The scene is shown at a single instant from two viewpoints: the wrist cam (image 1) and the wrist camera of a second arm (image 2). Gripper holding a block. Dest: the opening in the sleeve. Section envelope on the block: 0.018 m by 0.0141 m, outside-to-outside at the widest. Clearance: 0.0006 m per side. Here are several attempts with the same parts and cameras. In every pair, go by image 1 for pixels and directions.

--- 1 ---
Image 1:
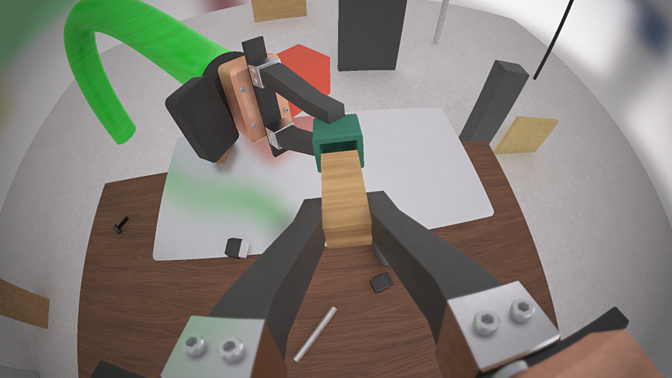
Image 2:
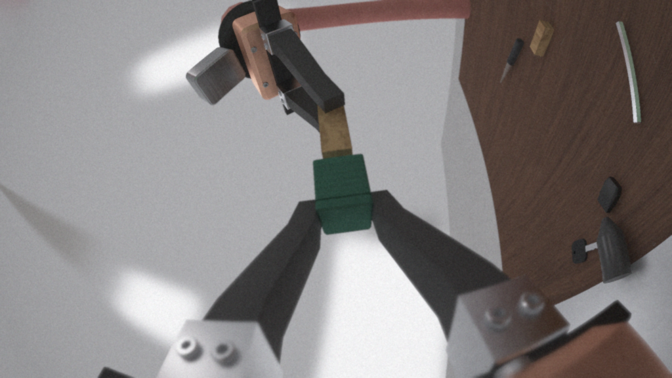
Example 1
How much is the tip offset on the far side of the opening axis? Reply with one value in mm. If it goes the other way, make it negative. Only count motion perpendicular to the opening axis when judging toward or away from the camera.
0.0

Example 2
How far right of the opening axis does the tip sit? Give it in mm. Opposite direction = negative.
0.0

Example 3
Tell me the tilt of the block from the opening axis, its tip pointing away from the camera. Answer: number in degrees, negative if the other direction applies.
0

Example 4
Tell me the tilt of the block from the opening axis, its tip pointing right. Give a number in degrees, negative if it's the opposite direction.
0
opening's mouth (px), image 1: (339, 154)
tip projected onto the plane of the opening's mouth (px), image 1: (339, 154)

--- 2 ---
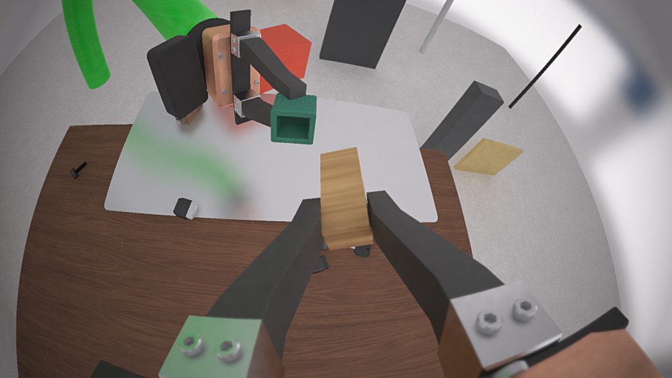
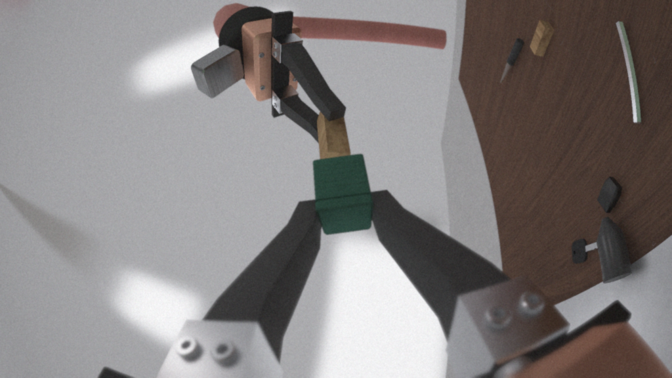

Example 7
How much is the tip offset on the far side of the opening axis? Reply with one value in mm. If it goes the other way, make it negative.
0.2

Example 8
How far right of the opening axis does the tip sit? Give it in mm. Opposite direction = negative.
26.6

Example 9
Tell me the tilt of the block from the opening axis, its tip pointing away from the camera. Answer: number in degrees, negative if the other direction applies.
0

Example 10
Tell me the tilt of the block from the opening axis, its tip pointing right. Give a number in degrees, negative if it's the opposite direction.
0
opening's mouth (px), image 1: (292, 128)
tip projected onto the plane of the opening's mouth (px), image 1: (338, 129)

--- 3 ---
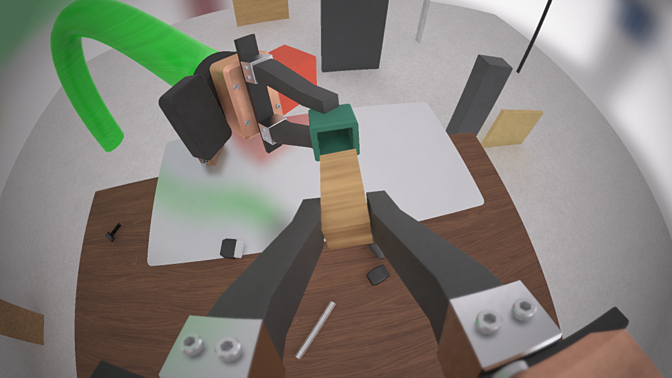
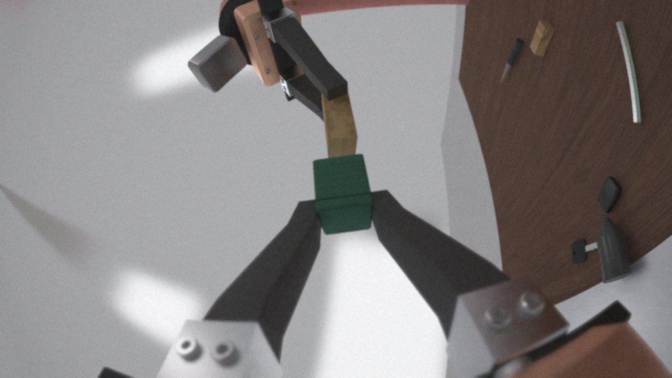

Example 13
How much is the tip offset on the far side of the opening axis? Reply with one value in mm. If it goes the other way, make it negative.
2.8

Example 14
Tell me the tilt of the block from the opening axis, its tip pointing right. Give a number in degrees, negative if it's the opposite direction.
4
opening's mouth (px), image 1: (335, 142)
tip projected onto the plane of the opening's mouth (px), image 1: (336, 146)

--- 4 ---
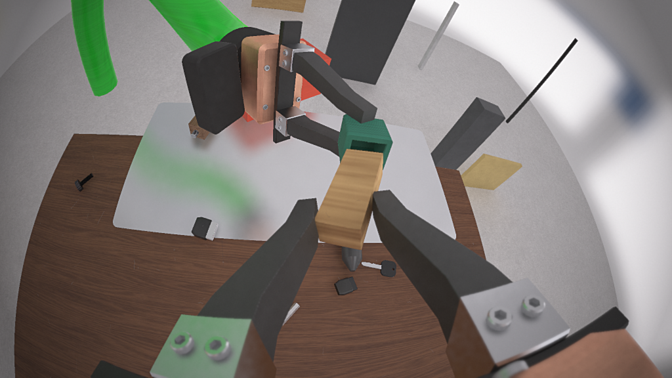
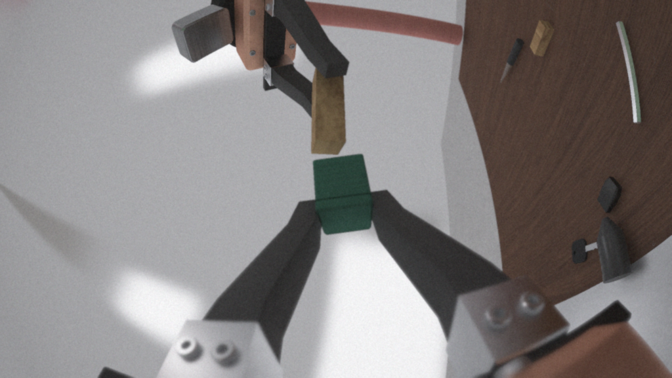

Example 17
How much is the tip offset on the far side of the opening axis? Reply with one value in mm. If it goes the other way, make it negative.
-5.5

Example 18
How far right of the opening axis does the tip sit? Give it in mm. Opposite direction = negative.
-1.6

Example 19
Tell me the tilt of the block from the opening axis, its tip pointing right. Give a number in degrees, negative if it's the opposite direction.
21
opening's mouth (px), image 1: (366, 154)
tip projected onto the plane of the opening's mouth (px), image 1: (361, 146)

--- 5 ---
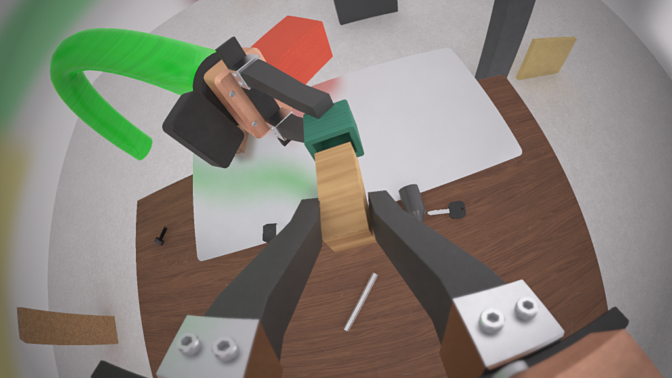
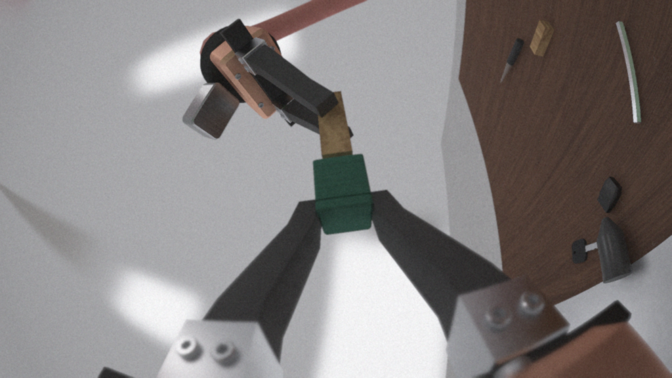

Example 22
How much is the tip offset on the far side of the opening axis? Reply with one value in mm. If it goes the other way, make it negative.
-0.1

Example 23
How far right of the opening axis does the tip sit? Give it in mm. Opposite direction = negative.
0.1

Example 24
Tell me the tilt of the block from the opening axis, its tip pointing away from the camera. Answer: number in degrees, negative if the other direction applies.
0

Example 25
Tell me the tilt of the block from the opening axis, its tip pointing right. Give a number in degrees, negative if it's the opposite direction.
0
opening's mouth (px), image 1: (335, 149)
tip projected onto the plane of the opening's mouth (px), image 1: (335, 148)

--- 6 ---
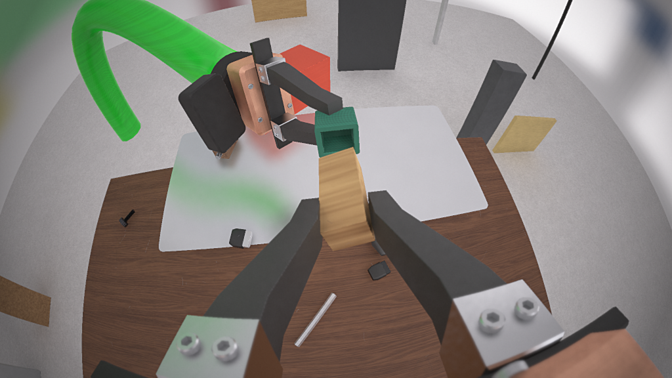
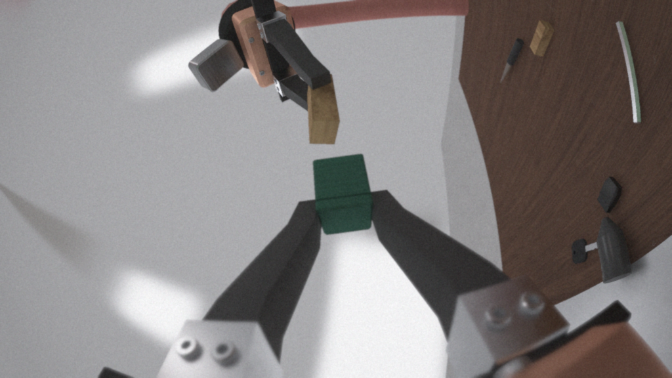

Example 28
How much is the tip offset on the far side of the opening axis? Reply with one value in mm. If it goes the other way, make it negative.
-5.4

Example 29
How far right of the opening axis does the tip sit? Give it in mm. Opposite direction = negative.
0.0

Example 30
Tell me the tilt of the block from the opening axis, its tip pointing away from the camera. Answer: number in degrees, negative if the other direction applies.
0

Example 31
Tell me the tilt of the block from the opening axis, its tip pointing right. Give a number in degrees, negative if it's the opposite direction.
0
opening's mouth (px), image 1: (338, 141)
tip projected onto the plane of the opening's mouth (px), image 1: (337, 134)
